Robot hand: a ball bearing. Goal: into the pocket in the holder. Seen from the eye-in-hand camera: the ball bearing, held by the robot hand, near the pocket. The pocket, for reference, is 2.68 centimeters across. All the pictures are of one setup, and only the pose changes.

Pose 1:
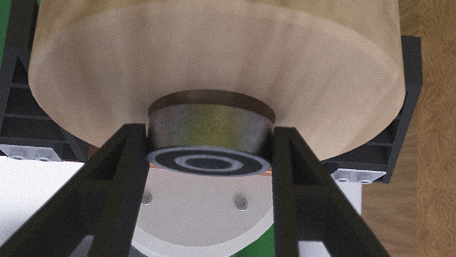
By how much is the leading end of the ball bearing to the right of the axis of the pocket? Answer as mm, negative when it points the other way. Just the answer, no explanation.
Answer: 0.0
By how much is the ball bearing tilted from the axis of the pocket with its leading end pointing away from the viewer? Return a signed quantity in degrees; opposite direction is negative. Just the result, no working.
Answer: -6
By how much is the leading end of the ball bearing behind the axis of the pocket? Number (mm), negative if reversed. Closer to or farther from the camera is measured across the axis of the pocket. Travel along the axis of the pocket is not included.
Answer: 0.0
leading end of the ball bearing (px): [211, 125]
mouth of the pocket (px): [211, 118]

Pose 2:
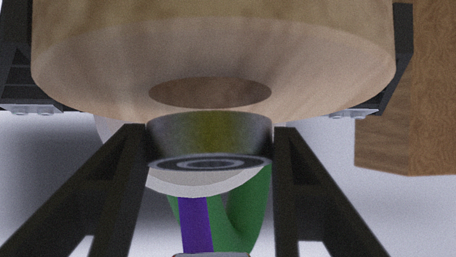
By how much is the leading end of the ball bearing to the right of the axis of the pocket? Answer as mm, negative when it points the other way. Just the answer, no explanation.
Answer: -0.3
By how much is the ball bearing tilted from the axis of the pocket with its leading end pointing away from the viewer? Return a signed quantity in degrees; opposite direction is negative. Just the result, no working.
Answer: 0
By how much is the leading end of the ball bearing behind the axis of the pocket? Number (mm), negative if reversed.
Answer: -4.2
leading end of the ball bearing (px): [209, 124]
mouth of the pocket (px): [210, 94]

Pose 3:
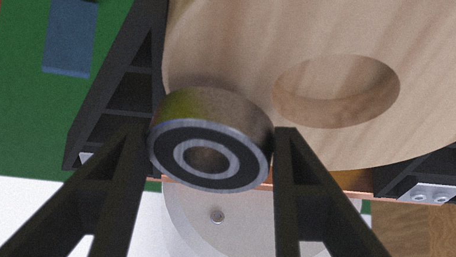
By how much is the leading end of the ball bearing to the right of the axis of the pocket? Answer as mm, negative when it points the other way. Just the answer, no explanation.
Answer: -25.2
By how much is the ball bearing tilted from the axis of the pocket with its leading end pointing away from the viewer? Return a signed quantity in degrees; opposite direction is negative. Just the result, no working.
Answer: 6
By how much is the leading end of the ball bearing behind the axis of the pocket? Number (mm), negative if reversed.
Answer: 2.0
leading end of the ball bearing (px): [214, 128]
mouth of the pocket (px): [334, 95]

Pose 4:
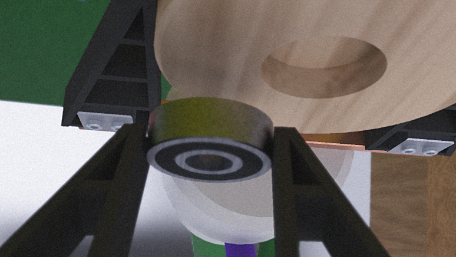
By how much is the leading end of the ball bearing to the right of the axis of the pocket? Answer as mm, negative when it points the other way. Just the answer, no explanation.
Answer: -23.6
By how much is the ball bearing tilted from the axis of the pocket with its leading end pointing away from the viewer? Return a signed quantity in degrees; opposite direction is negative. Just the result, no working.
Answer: 1
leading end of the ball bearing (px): [211, 126]
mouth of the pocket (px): [322, 70]

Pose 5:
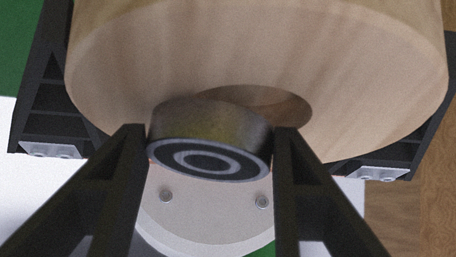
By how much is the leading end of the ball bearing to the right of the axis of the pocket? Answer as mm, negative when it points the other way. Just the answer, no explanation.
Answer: -6.9
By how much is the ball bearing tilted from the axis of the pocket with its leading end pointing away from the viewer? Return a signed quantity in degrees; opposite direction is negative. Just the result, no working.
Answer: -1
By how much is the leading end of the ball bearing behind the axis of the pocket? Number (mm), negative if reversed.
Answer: 2.4
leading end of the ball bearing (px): [213, 126]
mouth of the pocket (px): [247, 114]

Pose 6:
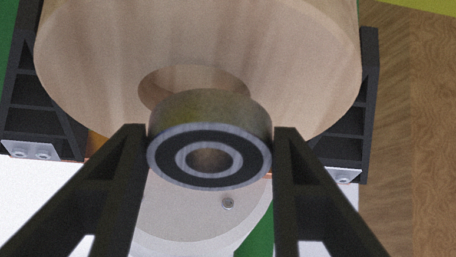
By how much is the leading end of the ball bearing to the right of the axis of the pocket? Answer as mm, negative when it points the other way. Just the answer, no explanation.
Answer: 4.1
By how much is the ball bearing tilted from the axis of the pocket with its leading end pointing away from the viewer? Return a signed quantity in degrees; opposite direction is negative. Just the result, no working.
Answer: 8
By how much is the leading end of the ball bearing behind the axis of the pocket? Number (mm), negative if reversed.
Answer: -9.4
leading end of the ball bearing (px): [210, 128]
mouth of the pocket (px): [194, 97]

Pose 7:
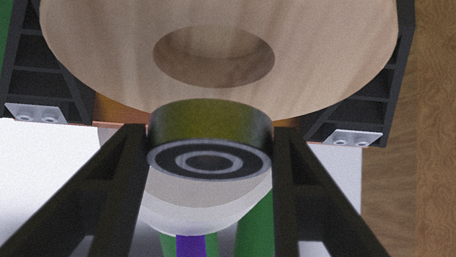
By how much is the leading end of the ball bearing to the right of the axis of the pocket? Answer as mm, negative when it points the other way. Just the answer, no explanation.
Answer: 0.0
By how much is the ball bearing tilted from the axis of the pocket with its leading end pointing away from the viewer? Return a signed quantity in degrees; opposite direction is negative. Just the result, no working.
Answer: 0
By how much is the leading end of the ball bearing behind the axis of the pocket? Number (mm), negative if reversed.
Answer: 0.0
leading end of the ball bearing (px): [210, 126]
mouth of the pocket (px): [213, 60]

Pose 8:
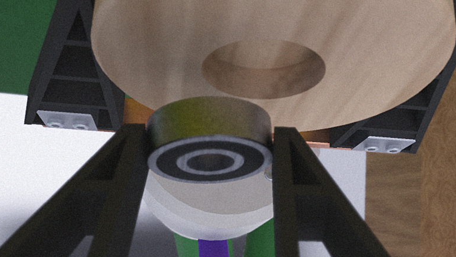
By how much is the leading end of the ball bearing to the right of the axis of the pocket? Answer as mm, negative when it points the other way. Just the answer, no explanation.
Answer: -11.2
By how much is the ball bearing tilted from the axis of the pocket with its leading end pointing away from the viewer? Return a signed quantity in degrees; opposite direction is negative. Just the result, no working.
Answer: 3
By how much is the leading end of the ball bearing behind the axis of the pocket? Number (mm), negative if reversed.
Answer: 0.7
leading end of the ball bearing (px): [209, 126]
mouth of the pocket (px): [263, 72]
